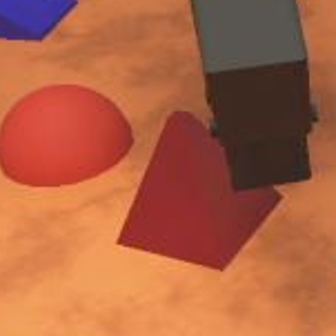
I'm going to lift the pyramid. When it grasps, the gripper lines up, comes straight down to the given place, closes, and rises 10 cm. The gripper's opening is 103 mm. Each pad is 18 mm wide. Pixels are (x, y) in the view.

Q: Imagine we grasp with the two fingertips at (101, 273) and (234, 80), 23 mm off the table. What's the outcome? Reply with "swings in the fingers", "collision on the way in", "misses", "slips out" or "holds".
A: holds
